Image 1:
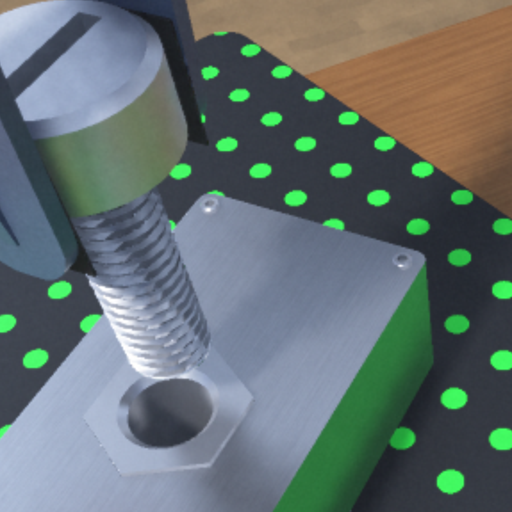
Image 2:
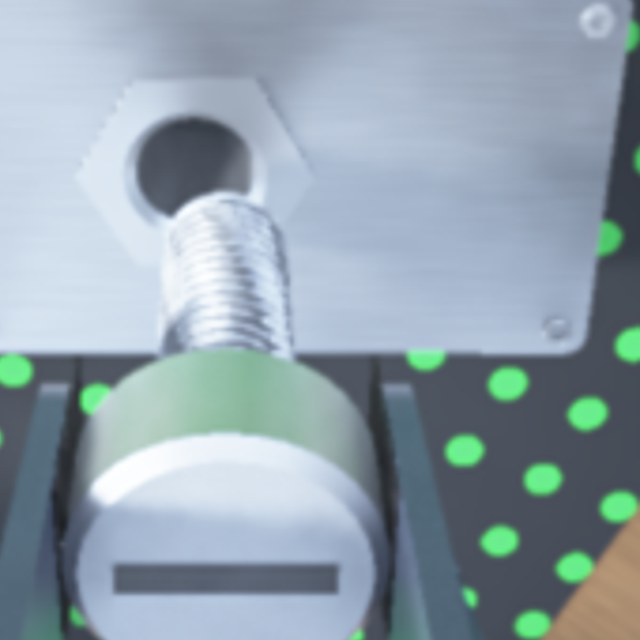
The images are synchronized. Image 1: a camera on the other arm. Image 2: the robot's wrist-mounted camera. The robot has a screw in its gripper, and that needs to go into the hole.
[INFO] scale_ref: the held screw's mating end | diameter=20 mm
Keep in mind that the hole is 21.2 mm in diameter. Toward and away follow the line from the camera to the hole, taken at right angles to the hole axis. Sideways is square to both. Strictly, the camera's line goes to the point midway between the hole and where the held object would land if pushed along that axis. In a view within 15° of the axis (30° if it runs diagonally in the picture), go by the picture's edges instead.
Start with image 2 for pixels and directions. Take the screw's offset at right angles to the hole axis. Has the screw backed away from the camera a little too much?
Yes

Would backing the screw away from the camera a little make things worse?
Yes

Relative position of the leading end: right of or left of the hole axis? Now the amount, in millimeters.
right, 5.4 mm

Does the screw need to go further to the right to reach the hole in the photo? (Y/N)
N

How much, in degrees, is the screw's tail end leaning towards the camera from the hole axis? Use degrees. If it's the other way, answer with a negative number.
0
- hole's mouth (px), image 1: (168, 406)
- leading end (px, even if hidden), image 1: (170, 348)
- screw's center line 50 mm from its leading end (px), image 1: (97, 178)
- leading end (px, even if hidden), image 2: (225, 243)
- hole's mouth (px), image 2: (195, 177)
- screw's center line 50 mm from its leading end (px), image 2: (225, 436)
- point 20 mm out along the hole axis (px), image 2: (192, 234)
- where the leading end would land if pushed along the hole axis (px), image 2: (225, 192)
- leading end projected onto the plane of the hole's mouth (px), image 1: (190, 394)
